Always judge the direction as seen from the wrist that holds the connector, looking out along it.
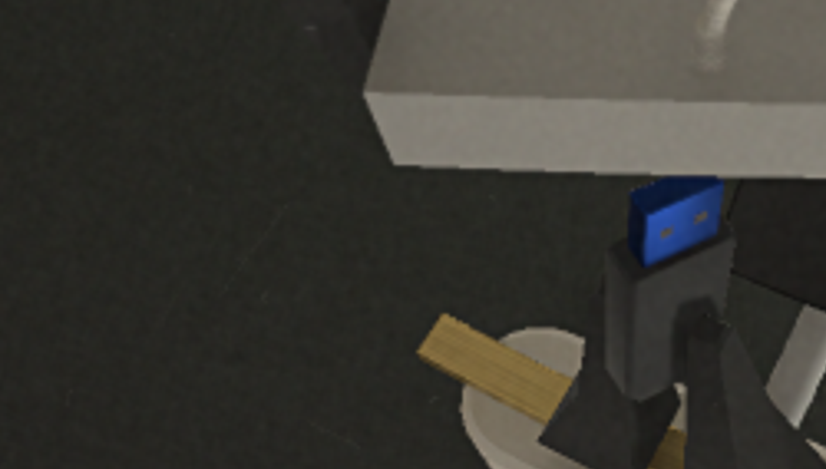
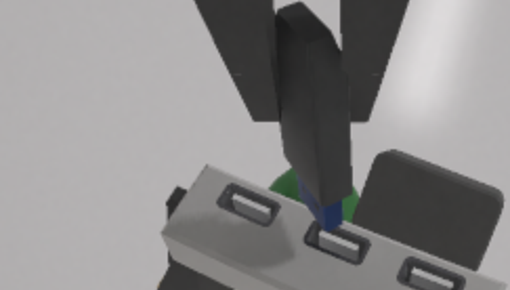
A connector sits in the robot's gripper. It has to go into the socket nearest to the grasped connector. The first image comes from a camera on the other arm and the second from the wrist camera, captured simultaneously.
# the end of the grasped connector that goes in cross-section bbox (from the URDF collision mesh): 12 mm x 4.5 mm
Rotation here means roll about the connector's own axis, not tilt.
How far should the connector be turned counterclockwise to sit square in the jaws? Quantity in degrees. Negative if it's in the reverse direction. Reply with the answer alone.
-31.1
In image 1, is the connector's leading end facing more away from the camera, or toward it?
Toward
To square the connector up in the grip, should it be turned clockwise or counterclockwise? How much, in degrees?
Clockwise, 31.1°
